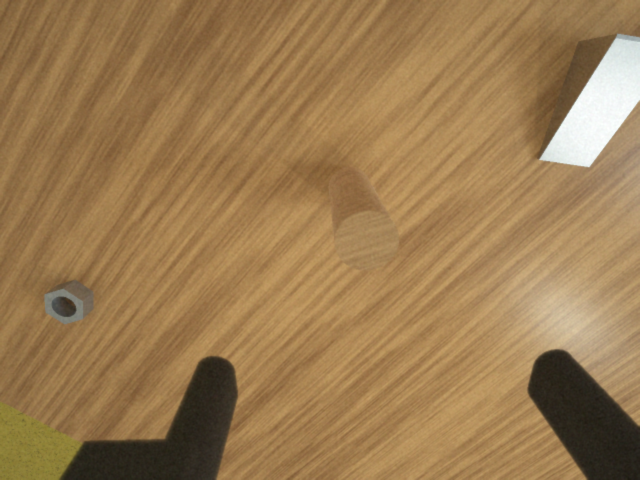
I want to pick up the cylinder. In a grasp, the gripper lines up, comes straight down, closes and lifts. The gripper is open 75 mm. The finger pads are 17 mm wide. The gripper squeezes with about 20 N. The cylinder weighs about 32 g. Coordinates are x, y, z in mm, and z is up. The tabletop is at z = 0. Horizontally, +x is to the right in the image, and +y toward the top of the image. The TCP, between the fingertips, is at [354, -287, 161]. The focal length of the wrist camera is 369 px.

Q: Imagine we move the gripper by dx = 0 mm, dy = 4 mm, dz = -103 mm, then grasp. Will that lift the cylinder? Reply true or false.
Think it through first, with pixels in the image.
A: Open fingertips: [276, 228] and [423, 225]
Their height above the table: 58 mm
Way in: clear.
The fingers overlap it by 35 mm from their tips.
Width at the pads: 27 mm
Once gripped, the pads press on it about 5° from head-on.
Weight: about 32 g
Center of mass: [356, 208], 7 mm horizontally from the middle of where it's gripped
The pads can hold that.
Answer: true

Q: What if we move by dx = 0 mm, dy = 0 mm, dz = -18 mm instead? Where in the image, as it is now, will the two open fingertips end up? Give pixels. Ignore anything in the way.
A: [249, 337] and [497, 332]
